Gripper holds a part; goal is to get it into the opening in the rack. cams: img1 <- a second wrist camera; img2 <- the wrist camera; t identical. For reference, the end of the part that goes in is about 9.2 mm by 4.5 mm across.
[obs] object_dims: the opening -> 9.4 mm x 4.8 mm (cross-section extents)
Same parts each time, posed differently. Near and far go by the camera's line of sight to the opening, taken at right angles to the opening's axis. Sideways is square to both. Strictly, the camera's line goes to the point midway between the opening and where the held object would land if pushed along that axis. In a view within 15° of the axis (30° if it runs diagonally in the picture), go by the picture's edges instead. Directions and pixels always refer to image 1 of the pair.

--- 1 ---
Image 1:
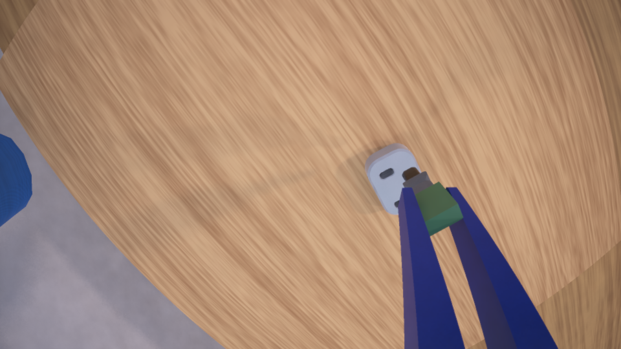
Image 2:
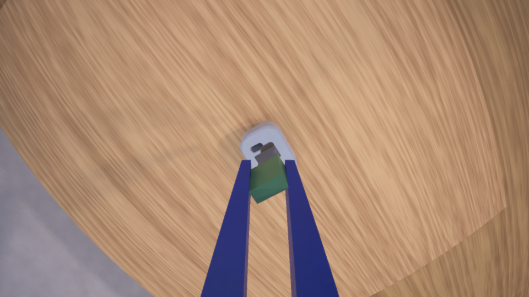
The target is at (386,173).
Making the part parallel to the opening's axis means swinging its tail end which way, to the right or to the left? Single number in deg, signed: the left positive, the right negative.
0
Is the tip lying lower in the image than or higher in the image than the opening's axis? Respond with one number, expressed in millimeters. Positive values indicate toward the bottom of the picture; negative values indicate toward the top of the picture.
-9.6
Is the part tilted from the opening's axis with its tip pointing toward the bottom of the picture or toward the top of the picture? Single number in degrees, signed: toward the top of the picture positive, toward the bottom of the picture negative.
0
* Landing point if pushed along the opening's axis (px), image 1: (399,159)
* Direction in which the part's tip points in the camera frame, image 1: [0.00, -0.37, 0.93]

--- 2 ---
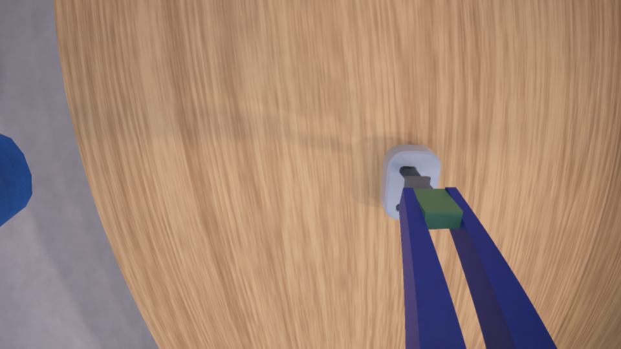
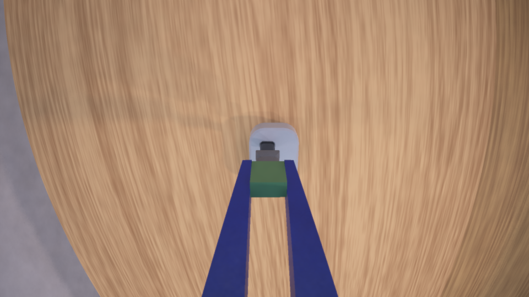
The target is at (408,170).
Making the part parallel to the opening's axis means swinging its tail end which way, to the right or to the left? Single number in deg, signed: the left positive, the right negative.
0
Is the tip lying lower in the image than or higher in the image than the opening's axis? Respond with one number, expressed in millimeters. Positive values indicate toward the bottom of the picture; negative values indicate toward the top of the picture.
0.0
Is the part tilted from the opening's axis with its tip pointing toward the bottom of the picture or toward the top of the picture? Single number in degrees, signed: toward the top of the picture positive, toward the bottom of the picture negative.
0
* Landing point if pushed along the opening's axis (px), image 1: (408,170)
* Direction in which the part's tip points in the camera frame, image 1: [0.00, -0.37, 0.93]

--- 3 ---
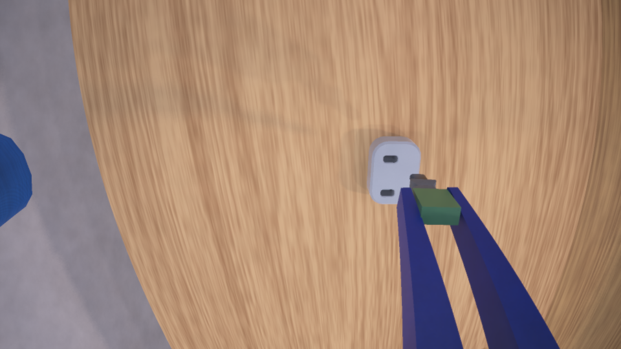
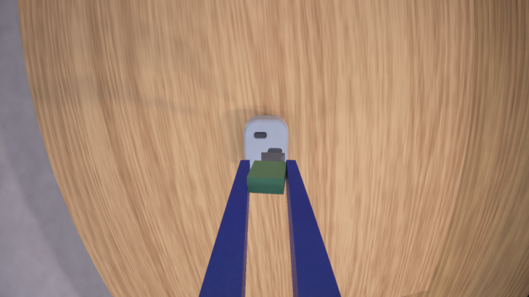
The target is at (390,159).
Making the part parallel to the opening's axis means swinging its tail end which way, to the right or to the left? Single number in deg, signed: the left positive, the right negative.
-7
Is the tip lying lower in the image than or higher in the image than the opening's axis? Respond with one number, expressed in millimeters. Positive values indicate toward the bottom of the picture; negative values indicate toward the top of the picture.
1.6
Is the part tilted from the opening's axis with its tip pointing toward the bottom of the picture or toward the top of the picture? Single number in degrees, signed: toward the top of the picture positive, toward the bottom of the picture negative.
-5
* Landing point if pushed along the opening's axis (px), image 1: (405,161)
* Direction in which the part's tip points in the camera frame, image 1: [0.12, -0.28, 0.95]

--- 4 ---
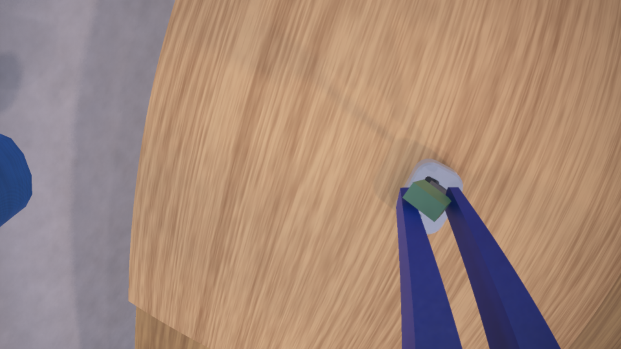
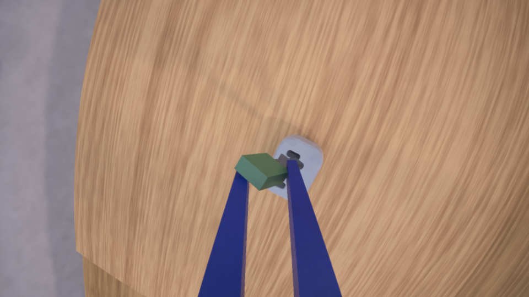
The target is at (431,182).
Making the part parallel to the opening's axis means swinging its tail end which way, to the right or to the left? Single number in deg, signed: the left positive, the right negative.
-10
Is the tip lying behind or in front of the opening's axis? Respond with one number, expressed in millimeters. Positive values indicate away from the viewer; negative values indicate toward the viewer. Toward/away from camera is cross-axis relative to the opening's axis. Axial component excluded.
4.2
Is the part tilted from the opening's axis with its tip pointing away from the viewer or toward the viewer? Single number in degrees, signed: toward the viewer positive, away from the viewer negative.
-18
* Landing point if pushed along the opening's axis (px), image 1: (440,185)
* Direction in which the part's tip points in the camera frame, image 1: [0.50, -0.04, 0.86]

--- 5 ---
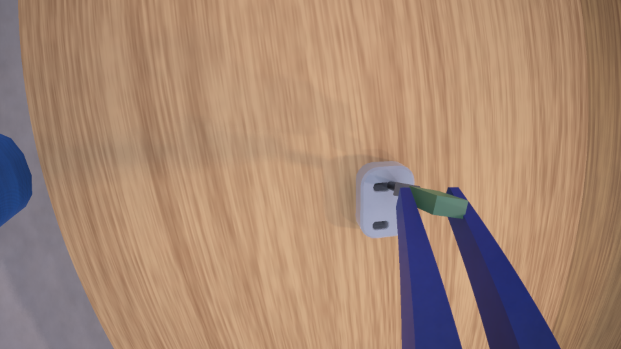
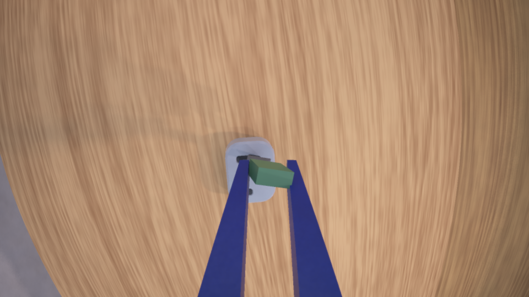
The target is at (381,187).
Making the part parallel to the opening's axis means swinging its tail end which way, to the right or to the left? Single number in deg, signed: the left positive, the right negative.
6
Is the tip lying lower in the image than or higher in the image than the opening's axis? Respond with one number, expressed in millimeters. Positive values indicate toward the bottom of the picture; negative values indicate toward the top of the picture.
-1.0
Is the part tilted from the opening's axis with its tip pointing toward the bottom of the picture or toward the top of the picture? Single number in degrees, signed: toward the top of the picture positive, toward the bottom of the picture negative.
-7
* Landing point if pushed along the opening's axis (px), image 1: (392,185)
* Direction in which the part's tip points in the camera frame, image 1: [-0.21, -0.13, 0.97]

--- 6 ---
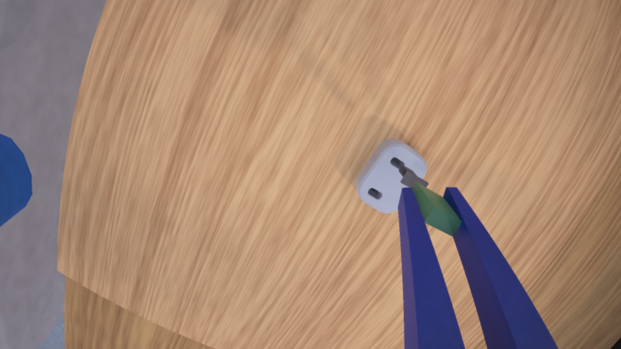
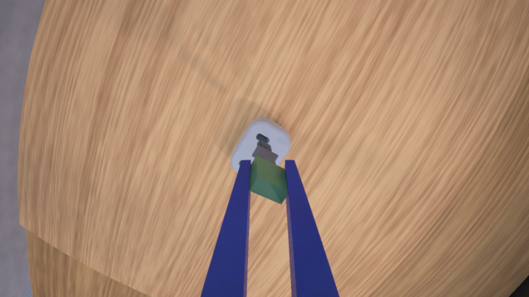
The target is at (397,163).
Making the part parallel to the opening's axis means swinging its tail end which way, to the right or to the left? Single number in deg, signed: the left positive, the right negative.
3
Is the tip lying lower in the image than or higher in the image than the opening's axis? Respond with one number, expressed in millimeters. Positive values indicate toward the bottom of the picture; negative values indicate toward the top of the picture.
-1.2
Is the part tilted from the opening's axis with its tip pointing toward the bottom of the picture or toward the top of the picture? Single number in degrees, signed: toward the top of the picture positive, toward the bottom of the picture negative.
2
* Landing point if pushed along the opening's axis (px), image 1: (399,161)
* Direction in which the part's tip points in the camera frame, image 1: [-0.05, -0.40, 0.92]
